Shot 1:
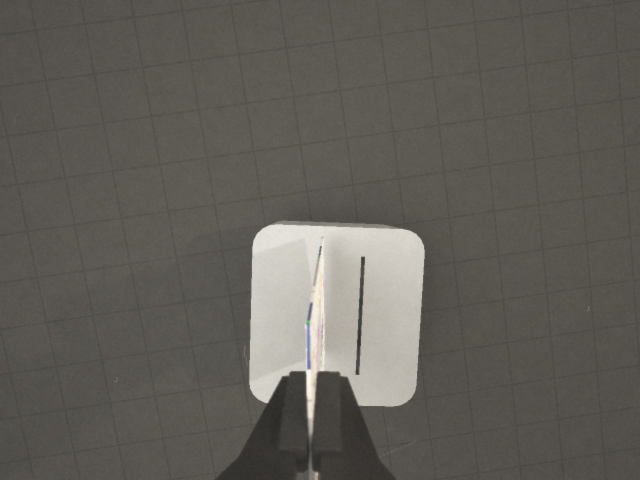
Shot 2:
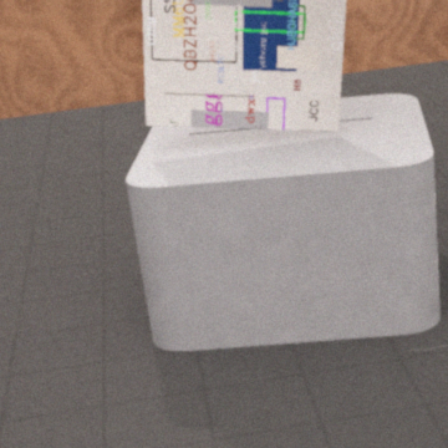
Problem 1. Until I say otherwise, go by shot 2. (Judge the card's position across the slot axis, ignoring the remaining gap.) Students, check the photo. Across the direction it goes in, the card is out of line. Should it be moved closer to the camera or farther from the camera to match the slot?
Farther

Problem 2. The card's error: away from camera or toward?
Toward the camera.

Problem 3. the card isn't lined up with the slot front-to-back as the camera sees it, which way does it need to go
back, away from the camera

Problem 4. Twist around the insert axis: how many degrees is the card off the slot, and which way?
3°, counterclockwise

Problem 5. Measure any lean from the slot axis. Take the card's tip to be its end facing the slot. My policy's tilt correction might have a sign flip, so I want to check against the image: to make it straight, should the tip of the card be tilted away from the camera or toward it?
The tip should be tilted toward the camera.

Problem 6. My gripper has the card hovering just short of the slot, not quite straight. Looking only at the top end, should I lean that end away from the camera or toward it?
Away from the camera.

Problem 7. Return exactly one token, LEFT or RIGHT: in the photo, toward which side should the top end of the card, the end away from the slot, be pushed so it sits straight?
LEFT

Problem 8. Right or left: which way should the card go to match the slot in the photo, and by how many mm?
Right, 10.9 mm
